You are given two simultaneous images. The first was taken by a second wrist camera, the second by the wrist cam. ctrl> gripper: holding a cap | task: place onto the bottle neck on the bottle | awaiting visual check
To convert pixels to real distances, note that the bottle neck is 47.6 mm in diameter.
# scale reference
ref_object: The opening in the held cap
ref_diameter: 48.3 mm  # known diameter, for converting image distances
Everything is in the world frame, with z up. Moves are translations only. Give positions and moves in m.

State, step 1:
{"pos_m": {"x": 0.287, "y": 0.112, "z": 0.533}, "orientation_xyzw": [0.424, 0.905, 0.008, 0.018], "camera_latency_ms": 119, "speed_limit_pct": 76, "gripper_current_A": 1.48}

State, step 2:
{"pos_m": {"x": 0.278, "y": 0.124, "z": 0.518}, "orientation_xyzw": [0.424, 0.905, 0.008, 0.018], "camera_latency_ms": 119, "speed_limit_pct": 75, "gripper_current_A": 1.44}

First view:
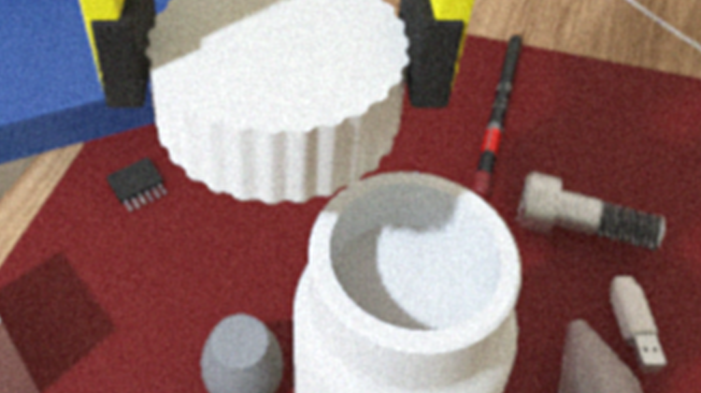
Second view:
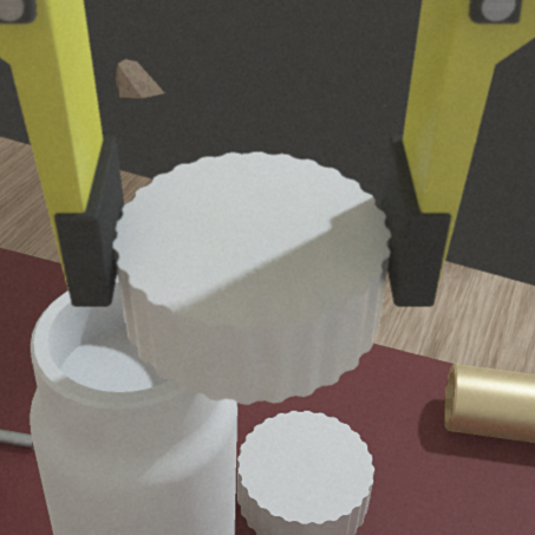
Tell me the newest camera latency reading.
119 ms
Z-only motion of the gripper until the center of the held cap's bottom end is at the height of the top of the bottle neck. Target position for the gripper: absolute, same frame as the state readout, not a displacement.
{"x": 0.278, "y": 0.124, "z": 0.490}
